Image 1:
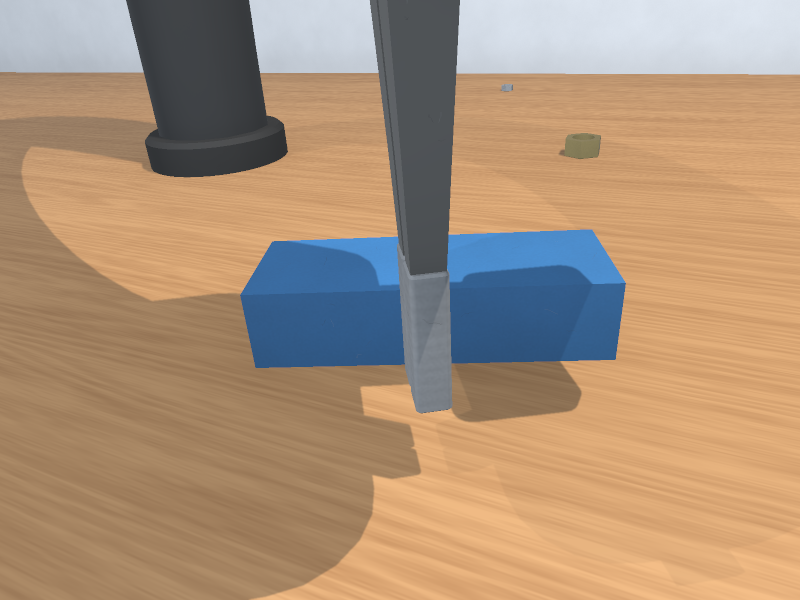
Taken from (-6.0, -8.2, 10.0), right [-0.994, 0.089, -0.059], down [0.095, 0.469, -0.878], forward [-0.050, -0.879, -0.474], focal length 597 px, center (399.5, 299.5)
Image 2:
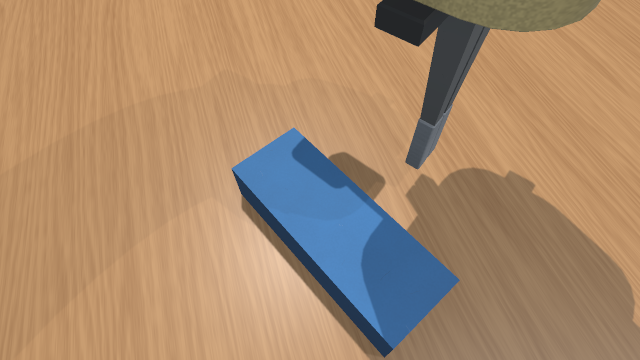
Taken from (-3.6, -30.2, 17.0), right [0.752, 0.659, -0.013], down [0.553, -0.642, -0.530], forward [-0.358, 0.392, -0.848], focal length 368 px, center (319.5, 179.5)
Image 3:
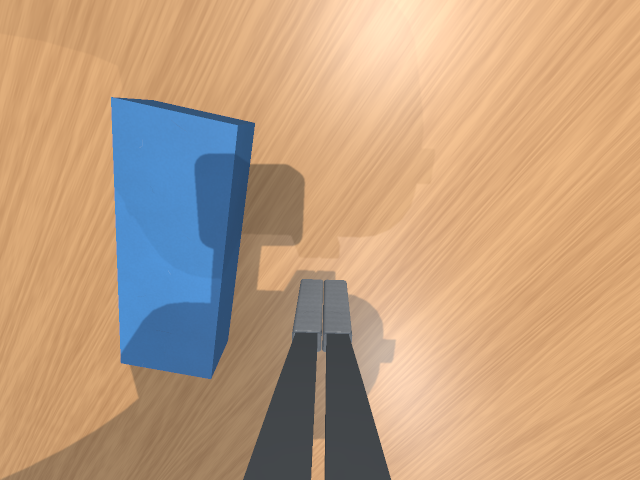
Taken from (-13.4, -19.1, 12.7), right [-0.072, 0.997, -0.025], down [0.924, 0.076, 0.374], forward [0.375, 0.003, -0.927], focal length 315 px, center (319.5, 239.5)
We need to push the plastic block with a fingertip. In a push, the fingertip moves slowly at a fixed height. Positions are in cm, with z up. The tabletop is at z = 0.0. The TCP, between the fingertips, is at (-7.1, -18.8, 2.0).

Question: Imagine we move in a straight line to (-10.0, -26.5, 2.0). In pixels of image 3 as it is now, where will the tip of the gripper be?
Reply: (112, 200)

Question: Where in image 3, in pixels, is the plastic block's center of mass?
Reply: (184, 249)

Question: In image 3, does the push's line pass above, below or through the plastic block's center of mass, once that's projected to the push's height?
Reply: Above it

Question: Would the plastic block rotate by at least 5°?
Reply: Yes
